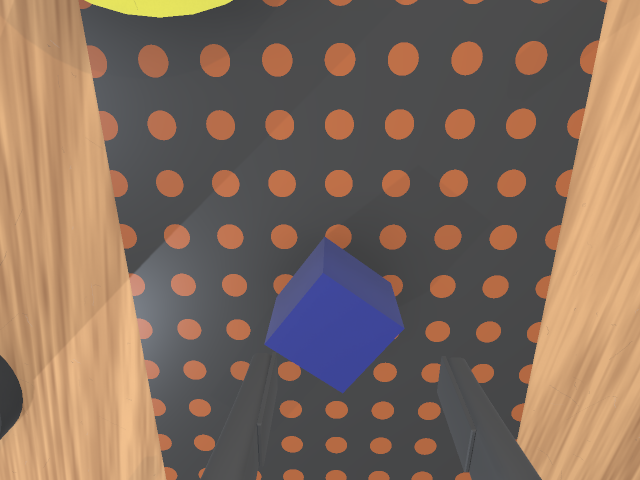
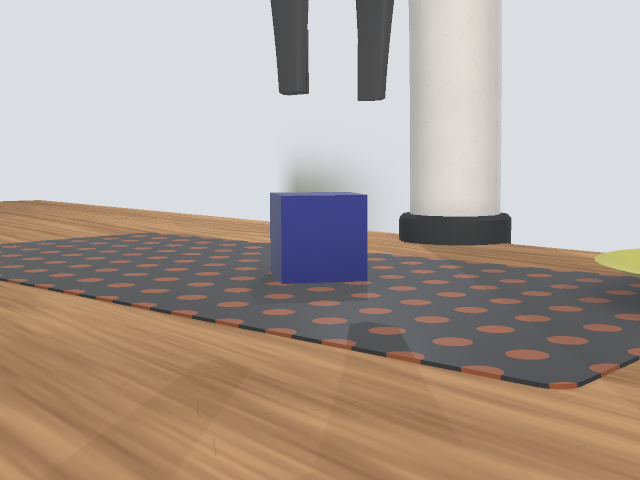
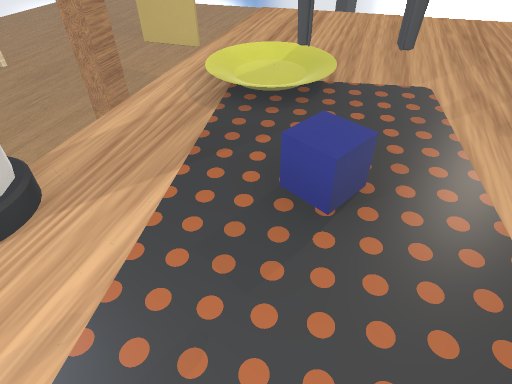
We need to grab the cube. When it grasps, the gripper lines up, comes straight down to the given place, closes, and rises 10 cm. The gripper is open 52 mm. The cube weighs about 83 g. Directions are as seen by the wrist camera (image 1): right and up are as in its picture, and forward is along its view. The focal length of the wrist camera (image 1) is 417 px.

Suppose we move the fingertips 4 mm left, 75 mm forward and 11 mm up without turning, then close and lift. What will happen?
A finger hits the cube on the way in.

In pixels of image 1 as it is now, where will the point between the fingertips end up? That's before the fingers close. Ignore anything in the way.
[335, 303]

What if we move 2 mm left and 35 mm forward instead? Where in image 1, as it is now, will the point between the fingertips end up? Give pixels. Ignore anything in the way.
[344, 344]

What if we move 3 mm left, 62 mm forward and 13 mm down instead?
[339, 357]

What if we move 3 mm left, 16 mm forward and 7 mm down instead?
[346, 377]

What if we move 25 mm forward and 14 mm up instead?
[351, 315]

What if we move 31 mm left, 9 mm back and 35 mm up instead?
[257, 266]

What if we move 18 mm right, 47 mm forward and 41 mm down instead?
[388, 430]

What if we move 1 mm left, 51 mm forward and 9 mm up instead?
[344, 314]
